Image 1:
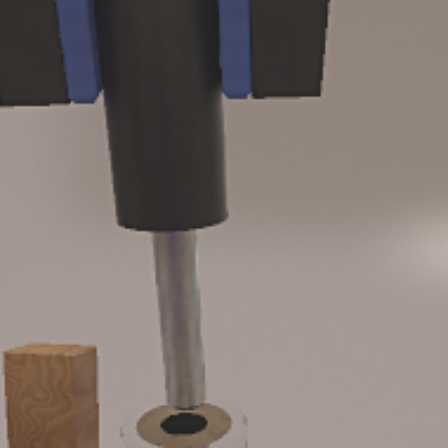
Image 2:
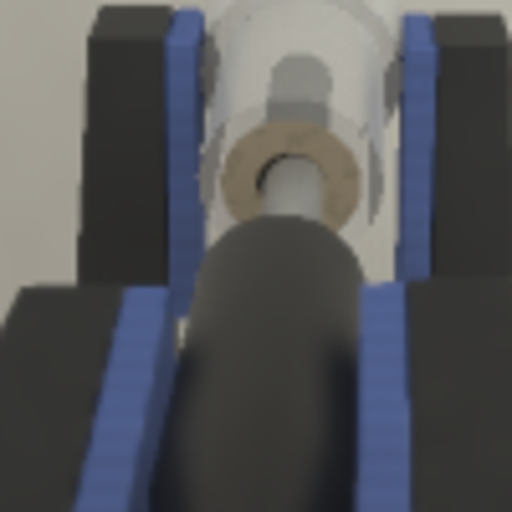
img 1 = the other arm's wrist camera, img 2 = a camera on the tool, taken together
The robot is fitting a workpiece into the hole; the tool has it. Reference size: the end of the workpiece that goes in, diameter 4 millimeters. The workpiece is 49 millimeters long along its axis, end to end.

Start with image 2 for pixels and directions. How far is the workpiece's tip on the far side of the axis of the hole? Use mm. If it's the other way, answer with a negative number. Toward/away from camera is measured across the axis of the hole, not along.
-1.0
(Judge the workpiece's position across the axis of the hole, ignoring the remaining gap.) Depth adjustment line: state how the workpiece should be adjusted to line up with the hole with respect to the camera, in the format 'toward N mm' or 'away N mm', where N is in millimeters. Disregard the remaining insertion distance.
away 1.0 mm
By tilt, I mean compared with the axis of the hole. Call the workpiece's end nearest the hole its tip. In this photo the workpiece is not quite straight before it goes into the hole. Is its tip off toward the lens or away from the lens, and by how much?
Away from the lens, 4.4°
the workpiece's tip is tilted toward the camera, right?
no
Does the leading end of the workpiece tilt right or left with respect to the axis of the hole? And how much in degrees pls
right, 0.8°
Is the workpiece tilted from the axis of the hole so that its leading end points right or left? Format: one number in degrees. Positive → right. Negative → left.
0.8
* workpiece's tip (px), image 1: [187, 404]
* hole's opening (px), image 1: [184, 424]
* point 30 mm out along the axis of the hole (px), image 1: [157, 97]
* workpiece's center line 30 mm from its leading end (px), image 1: [161, 68]
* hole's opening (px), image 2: [291, 183]
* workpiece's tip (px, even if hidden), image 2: [295, 181]
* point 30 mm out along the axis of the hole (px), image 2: [268, 423]
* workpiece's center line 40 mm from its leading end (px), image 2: [257, 482]
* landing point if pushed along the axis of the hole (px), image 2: [296, 170]
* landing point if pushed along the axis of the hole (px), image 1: [188, 419]
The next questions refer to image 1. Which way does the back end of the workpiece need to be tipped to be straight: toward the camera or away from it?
The back end needs to be tipped toward the camera.
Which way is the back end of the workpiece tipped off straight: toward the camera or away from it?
The back end is tipped away from the camera.
